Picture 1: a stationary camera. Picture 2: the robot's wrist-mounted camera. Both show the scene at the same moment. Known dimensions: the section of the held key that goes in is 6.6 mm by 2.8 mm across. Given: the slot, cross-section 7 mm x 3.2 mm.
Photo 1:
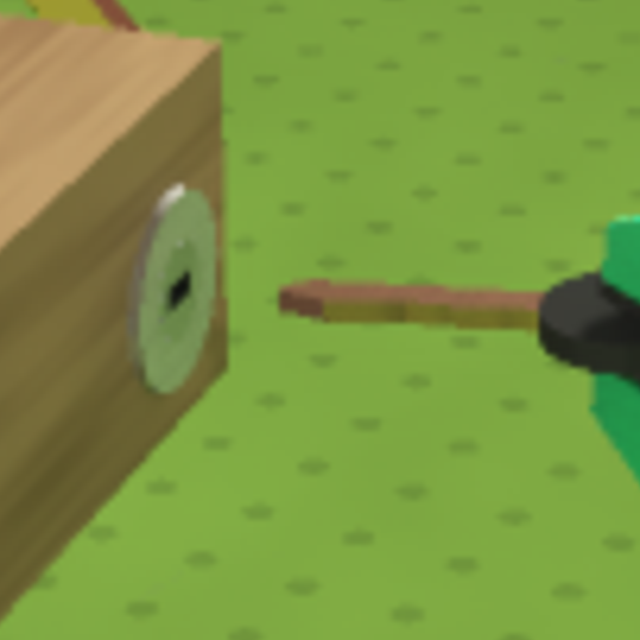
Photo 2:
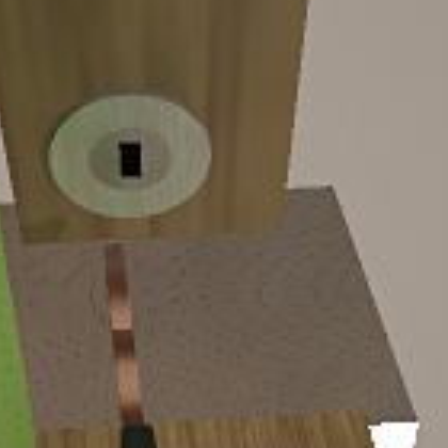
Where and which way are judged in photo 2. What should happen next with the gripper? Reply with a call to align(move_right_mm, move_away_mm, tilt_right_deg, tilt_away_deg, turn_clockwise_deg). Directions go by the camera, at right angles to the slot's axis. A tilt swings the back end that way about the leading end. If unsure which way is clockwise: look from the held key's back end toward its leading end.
align(3.3, -9.2, -3, -5, -2)
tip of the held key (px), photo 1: [281, 298]
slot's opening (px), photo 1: [179, 291]
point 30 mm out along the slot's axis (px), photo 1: [419, 327]
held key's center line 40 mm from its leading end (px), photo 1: [610, 317]
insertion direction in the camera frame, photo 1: [-0.91, -0.11, 0.41]
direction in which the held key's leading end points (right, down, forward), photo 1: [-0.93, -0.03, 0.35]
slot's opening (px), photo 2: [130, 160]
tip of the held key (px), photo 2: [112, 248]
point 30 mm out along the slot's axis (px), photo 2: [139, 314]
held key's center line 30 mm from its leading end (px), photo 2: [132, 425]
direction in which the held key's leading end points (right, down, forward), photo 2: [-0.12, -0.79, 0.61]
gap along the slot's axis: 9 mm
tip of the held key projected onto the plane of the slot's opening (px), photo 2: [110, 205]
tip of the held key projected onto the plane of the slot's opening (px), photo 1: [208, 288]
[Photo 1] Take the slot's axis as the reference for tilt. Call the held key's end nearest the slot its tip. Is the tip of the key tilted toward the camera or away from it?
toward
